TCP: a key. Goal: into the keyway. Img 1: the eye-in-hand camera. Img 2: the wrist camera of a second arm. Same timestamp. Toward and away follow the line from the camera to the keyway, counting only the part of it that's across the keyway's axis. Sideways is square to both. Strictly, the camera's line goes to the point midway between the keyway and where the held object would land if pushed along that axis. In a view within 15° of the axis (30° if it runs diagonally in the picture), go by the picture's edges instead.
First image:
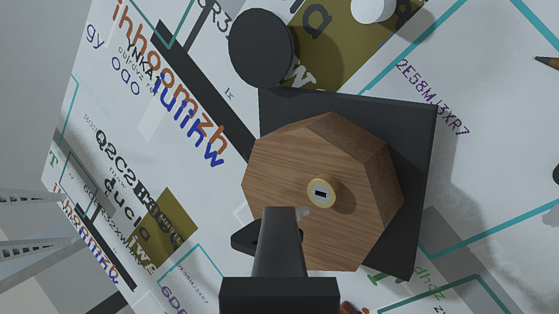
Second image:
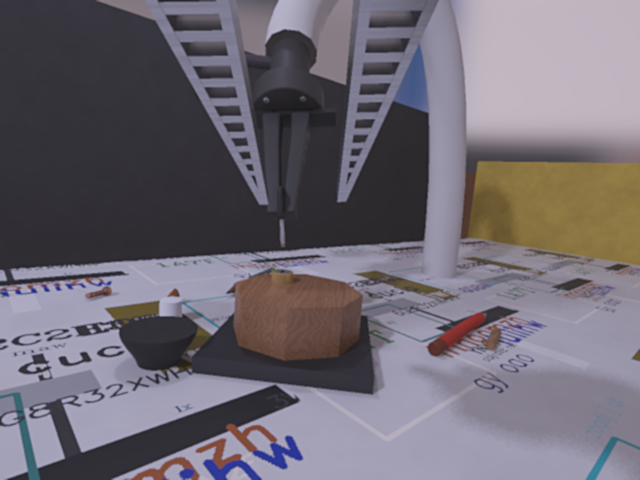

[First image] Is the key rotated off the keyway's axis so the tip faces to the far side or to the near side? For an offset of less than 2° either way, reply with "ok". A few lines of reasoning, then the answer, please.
If it were straight, the key would be seen about 42° from end-on
It's seen about 37° from end-on
Its back end leans 42 - 37 = 5° to the near side, so its tip points to the far side
Final answer: Far side
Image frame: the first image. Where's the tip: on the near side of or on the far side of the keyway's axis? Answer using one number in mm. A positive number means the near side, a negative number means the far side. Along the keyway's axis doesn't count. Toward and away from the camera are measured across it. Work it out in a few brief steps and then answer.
The first image: tip at [307, 208], keyway at [320, 193]
The second image: tip at [282, 246], keyway at [282, 271]
Let g be the gap along the axis, d the offset away from the first image's camera, and s the offset downward in the first image
s ≈ 1.1 mm
In the first image it looks 10.7 mm out along the axis: 0.63 g + 0.78 d = 10.7
In the second image it looks 21.2 mm out along the axis: 0.97 g - 0.17 d + 0.15 s = 21.2
Solving: g = 21.1 mm, d = -3.3 mm
Final answer: 3.3
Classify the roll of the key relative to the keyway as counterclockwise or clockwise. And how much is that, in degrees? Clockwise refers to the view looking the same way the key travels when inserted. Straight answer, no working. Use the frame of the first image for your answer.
Counterclockwise, 2°
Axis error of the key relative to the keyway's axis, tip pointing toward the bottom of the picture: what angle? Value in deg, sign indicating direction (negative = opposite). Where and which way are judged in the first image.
3
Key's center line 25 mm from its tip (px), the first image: [281, 227]
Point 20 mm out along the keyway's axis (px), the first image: [303, 209]
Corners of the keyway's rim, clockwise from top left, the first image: [315, 190], [326, 193], [326, 197], [315, 194]
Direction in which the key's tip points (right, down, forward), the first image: [0.54, -0.25, 0.80]
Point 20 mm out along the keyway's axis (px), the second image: [284, 248]
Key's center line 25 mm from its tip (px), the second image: [282, 217]
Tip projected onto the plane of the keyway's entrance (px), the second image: [281, 270]
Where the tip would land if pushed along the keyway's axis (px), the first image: [325, 192]
